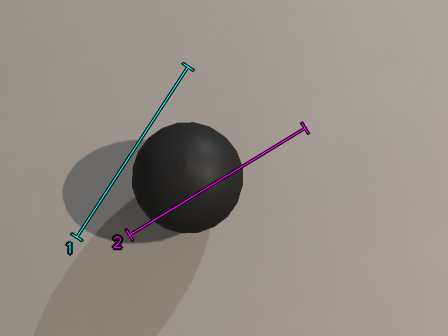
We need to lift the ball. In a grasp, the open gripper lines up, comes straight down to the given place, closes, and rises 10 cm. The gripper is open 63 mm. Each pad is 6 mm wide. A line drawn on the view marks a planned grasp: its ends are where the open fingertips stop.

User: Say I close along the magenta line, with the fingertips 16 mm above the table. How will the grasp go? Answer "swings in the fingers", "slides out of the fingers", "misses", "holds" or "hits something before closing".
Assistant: holds
